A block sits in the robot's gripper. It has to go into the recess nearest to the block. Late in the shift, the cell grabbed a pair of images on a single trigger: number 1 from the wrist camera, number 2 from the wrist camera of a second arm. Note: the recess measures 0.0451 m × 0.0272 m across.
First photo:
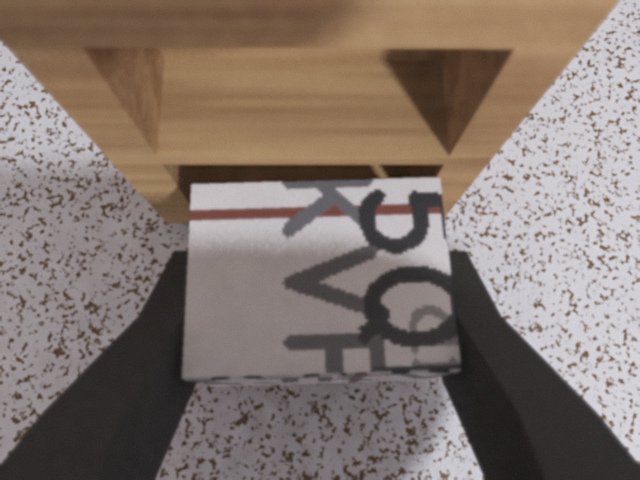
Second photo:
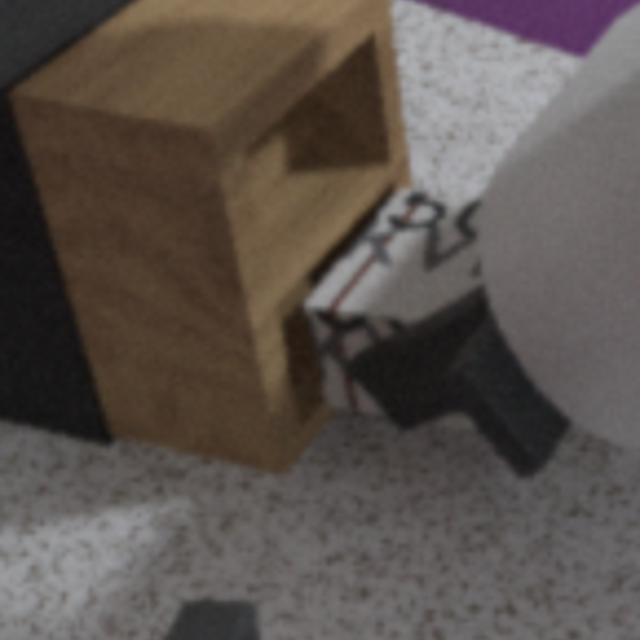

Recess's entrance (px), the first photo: (305,193)
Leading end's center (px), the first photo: (316,205)
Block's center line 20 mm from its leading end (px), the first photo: (319,313)
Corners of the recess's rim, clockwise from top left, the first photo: (162,164), (444,164), (412,216), (198,216)
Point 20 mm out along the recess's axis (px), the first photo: (305,301)
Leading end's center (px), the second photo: (364,294)
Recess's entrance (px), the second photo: (348,301)
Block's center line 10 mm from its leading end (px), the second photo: (413,301)
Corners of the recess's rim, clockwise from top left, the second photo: (393,179), (409,297), (300,429), (276,306)
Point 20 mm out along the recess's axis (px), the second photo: (445,321)
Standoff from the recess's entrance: 2.4 mm
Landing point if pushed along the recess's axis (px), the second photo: (352,292)
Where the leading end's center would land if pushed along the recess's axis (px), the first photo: (316,192)

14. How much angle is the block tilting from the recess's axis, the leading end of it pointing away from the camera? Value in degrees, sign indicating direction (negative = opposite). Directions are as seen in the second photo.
1

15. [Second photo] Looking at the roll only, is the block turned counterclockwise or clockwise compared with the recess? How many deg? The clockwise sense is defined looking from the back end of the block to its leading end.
1° counterclockwise

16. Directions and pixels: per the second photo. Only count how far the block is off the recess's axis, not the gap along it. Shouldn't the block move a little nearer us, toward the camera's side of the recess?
Yes

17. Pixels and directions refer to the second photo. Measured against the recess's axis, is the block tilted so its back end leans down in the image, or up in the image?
Up

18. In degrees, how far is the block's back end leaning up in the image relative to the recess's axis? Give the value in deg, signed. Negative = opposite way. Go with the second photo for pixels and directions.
3
